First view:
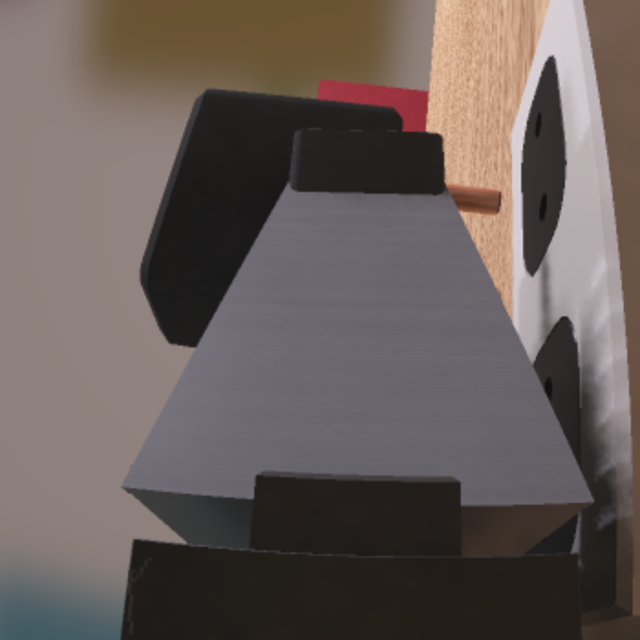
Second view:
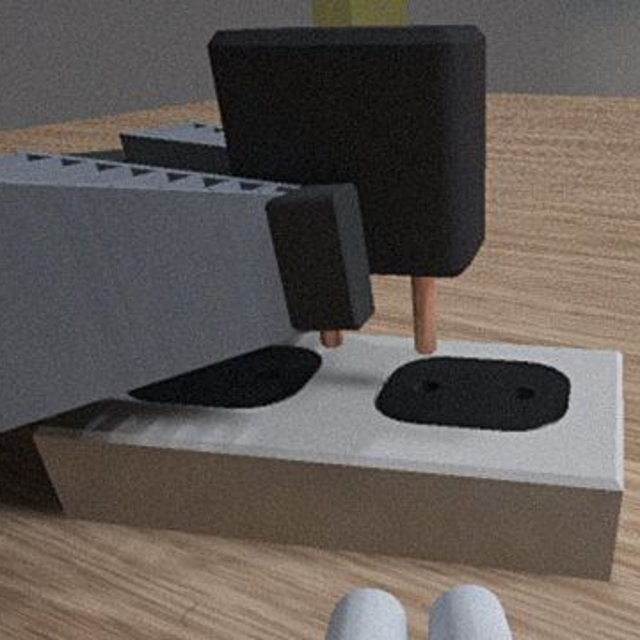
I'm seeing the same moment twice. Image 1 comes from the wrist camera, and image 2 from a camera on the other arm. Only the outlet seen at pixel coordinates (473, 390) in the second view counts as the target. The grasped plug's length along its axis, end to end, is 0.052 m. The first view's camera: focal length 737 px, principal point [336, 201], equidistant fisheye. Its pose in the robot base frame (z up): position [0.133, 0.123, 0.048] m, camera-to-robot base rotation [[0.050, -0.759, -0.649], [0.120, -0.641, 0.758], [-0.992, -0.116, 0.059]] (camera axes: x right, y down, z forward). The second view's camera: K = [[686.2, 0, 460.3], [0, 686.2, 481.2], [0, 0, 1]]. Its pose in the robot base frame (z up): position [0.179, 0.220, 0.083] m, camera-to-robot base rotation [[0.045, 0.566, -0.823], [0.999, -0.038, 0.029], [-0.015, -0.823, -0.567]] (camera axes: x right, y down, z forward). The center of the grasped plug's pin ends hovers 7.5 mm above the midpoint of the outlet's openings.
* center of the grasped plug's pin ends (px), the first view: [499, 250]
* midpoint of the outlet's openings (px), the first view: [540, 165]
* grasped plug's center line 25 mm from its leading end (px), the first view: [344, 232]
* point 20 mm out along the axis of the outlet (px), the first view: [429, 151]
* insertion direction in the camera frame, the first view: [0.99, 0.12, -0.06]
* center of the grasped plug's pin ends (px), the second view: [378, 348]
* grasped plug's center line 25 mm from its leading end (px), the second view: [367, 214]
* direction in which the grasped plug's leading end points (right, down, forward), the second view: [0.01, 0.82, 0.57]
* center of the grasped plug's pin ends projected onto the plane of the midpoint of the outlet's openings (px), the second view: [381, 383]
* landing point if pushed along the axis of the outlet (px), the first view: [544, 255]

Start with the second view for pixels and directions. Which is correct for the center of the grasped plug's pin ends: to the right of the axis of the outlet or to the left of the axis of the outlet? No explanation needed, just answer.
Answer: left

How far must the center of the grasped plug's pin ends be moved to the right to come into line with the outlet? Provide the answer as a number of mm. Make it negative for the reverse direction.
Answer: 18.2

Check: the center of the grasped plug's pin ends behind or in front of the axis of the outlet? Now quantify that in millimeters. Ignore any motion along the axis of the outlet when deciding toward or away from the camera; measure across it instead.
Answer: 4.7 mm behind

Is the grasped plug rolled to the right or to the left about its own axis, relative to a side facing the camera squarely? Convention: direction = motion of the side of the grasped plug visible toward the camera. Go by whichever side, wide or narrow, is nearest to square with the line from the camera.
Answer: left

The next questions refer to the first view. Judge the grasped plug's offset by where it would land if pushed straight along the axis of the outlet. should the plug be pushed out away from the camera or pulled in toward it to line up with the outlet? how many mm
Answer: pushed out away from the camera, 11.4 mm

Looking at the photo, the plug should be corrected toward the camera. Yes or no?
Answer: No
